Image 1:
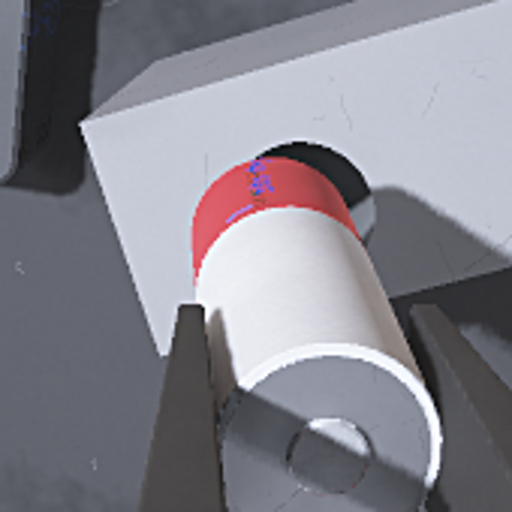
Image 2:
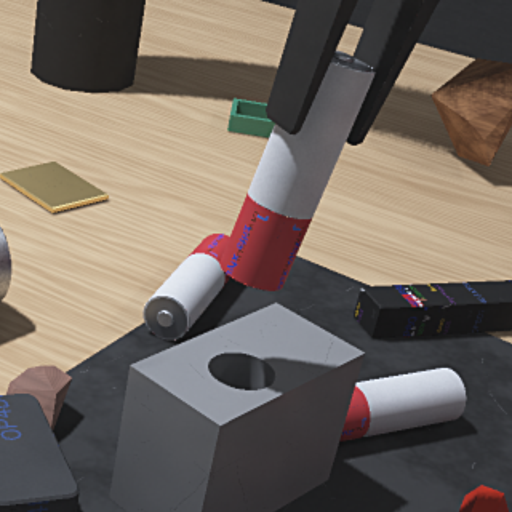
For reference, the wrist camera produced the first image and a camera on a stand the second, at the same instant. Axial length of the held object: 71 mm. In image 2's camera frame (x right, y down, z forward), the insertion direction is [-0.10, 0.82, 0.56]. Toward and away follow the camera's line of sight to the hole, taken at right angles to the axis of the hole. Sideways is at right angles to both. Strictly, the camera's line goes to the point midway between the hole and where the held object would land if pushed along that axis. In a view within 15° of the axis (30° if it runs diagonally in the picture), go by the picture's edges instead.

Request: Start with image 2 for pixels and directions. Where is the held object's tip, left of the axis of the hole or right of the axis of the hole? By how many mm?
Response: 3.7 mm left
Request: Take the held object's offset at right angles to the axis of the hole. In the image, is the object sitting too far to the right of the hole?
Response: No
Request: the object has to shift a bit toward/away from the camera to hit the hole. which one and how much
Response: toward, 4.5 mm
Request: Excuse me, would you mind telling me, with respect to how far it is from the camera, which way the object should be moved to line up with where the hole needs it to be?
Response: Nearer the camera
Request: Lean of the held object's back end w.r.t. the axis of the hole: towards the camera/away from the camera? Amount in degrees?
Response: 8° away
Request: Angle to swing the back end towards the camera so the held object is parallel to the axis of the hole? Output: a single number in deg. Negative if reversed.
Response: 8
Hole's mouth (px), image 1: x=302, y=213
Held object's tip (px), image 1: x=271, y=234
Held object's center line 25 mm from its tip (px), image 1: x=286, y=295
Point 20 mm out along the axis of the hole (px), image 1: x=284, y=250
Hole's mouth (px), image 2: x=241, y=370
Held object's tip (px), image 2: x=250, y=275
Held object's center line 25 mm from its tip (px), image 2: x=281, y=202
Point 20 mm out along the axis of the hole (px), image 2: x=253, y=318
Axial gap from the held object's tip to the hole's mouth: 32.2 mm
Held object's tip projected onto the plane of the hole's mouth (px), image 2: x=232, y=361
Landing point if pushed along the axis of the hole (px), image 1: x=301, y=175
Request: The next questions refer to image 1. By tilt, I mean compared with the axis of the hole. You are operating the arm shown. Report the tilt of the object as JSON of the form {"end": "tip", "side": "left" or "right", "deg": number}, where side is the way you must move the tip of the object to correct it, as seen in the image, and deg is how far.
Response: {"end": "tip", "side": "right", "deg": 11}
